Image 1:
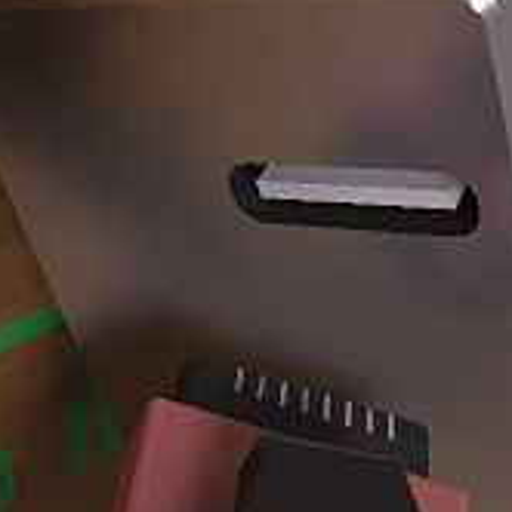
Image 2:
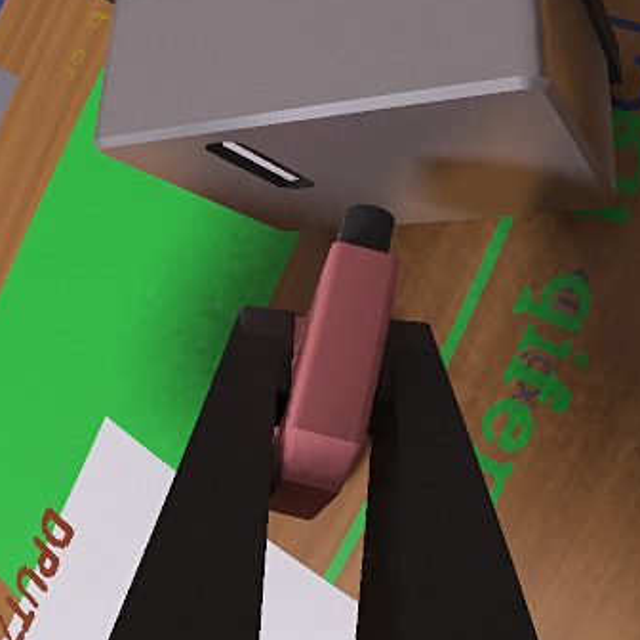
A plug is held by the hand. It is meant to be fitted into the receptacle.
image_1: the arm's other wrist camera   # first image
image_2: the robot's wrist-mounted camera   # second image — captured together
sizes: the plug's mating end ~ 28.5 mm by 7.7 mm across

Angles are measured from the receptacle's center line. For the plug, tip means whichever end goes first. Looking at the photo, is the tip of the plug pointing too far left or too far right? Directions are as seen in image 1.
It's pointing too far left.
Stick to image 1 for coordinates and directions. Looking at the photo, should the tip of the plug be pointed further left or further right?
It should be pointed further right.
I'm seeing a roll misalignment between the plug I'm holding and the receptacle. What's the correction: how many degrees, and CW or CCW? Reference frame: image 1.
34° CCW
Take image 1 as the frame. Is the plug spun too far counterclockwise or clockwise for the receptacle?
Clockwise
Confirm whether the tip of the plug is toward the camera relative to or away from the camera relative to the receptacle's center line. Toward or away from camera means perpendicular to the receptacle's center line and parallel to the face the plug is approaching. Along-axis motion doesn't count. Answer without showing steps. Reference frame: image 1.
away
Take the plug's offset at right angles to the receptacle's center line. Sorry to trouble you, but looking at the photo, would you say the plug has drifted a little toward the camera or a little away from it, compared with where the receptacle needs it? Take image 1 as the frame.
away
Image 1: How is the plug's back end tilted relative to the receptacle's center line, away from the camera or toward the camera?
toward
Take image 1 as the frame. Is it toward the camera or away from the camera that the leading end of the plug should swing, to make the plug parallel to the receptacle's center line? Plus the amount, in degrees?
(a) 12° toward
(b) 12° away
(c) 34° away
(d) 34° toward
a
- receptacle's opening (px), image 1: (349, 199)
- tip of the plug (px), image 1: (304, 411)
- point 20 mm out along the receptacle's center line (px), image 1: (271, 324)
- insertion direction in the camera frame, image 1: [0.48, -0.61, 0.63]
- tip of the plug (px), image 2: (357, 248)
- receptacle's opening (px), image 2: (263, 167)
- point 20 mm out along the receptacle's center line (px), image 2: (254, 277)
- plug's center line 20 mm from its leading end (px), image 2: (333, 356)
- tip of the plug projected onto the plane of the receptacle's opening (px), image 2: (361, 163)
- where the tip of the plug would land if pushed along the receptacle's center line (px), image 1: (356, 321)
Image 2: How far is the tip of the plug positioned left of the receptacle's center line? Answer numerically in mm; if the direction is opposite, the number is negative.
-17.3
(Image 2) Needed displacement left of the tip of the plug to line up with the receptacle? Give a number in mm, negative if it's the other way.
17.3
